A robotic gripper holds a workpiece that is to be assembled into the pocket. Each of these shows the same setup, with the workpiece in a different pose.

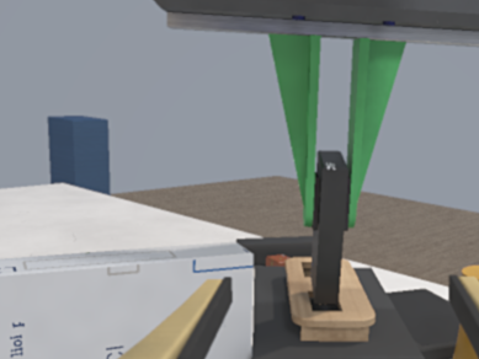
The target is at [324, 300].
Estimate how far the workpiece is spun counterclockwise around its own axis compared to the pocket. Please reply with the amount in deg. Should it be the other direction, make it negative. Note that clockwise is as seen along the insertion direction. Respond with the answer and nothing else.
0
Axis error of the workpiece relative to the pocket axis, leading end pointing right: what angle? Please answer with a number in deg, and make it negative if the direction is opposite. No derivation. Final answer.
-1
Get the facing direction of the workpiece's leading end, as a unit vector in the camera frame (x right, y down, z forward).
[-0.06, 0.92, 0.38]
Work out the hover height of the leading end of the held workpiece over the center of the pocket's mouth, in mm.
3 mm

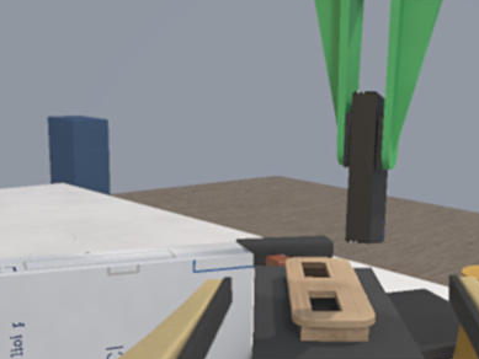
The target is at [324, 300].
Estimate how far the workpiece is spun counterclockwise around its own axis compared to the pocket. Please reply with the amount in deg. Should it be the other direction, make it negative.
-25
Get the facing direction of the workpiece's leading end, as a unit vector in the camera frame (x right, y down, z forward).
[-0.05, 1.00, 0.02]
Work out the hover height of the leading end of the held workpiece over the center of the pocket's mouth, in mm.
29 mm

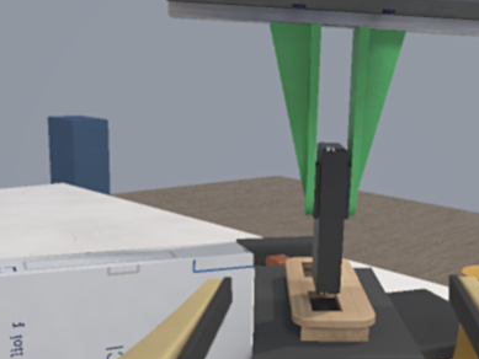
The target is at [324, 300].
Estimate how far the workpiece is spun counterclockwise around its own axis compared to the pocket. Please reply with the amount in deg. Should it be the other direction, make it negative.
0
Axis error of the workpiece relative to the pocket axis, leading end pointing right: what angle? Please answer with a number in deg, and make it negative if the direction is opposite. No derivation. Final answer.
0
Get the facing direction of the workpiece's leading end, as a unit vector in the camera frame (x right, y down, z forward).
[-0.05, 0.97, 0.23]
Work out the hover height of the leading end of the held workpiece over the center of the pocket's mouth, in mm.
7 mm

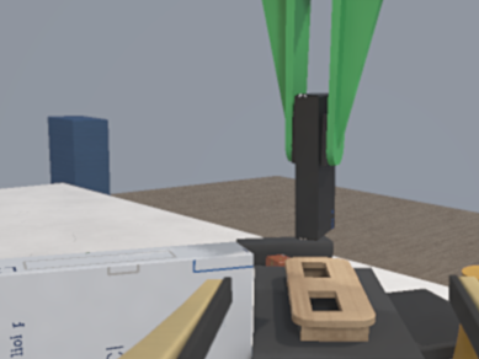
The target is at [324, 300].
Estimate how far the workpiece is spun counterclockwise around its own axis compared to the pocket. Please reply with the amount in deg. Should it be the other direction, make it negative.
-23
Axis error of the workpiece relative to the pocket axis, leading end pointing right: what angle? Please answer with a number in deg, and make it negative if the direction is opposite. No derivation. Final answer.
+2
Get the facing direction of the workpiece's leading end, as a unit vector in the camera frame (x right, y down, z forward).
[-0.01, 0.97, 0.23]
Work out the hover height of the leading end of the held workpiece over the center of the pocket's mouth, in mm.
28 mm

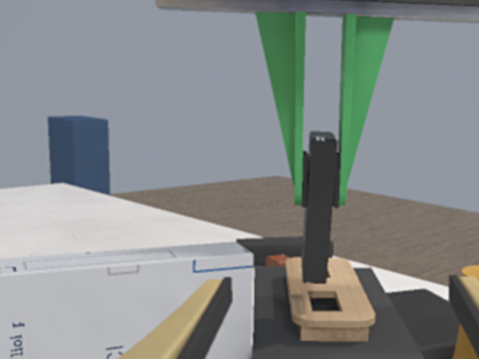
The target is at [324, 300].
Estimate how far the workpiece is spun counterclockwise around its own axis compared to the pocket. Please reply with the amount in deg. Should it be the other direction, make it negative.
-2
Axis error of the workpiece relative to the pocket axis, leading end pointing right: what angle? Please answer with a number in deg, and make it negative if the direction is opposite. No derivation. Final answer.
-1
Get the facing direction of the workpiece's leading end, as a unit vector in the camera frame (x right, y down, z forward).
[-0.08, 0.96, 0.26]
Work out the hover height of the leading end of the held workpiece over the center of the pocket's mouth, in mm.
12 mm

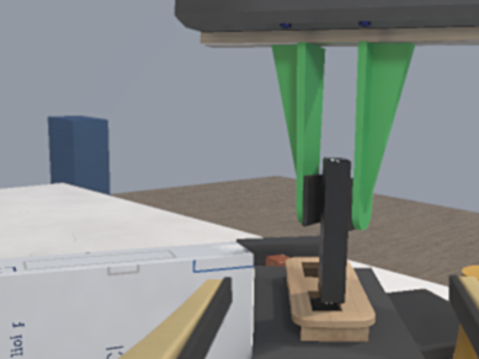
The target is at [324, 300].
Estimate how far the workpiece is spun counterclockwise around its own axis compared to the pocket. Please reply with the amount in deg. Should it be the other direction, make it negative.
-2
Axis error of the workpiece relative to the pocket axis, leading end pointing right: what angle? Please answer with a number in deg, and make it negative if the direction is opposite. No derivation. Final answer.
0
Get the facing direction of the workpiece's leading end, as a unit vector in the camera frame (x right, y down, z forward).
[-0.04, 0.99, 0.15]
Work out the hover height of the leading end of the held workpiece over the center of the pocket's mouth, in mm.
1 mm

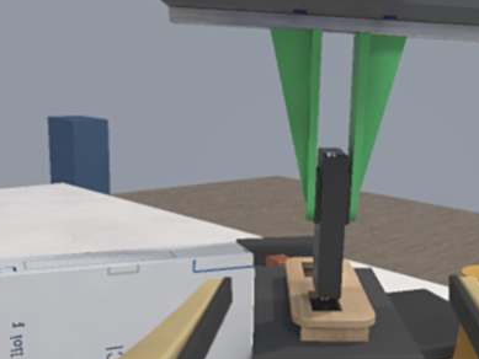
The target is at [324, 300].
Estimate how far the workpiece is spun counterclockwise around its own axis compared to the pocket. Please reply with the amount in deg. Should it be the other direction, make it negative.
0
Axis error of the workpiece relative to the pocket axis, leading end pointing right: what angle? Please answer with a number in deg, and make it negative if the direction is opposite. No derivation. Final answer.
0
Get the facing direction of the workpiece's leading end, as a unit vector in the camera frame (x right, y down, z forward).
[-0.05, 0.97, 0.23]
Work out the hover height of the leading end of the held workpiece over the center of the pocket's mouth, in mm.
5 mm
